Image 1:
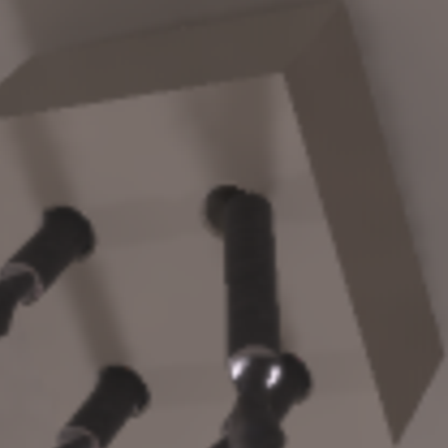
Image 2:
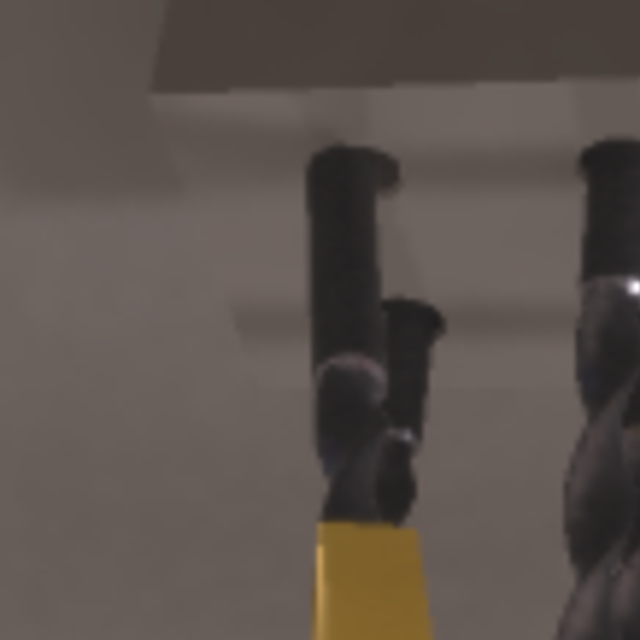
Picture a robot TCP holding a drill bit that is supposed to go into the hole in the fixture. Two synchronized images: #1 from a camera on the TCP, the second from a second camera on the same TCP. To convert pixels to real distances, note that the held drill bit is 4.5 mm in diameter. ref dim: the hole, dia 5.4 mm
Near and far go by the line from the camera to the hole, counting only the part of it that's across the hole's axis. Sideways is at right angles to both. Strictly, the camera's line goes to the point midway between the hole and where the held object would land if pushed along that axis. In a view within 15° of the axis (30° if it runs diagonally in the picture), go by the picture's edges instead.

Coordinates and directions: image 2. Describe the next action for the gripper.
Swing the drill bit's back end 6° left and 21° away from the camera, pivoting on its leading end. Shift the drill bit 1 mm right and 2 mm away from the camera. Then slide it straight in.
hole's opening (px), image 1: (229, 213)
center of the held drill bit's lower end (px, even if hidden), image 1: (248, 210)
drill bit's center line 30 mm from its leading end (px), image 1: (257, 416)
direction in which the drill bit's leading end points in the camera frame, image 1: [0.03, -0.55, 0.84]
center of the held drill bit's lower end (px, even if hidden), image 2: (339, 170)
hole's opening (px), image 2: (360, 174)
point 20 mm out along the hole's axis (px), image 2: (326, 424)
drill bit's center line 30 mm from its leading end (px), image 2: (352, 450)
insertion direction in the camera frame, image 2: [0.15, -0.80, 0.58]
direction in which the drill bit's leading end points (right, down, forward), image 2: [0.03, -0.55, 0.84]
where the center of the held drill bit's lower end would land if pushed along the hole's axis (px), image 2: (342, 149)
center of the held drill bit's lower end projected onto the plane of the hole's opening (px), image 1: (254, 202)
